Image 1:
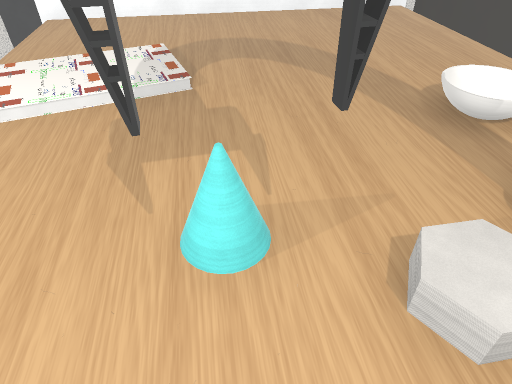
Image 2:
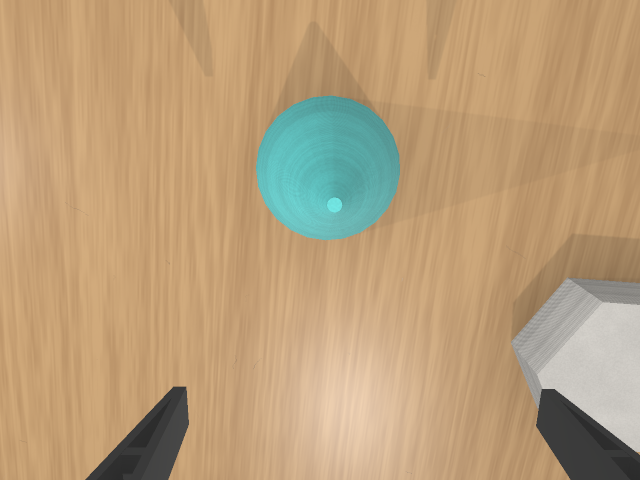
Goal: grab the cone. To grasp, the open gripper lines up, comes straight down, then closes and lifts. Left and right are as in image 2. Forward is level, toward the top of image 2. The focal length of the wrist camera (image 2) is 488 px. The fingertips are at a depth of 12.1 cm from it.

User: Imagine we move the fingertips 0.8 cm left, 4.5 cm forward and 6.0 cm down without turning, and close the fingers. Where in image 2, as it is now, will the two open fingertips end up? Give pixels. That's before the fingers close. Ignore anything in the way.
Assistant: (197, 185) and (453, 188)

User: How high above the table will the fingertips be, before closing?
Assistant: 5.6 cm

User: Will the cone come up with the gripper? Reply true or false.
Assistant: true
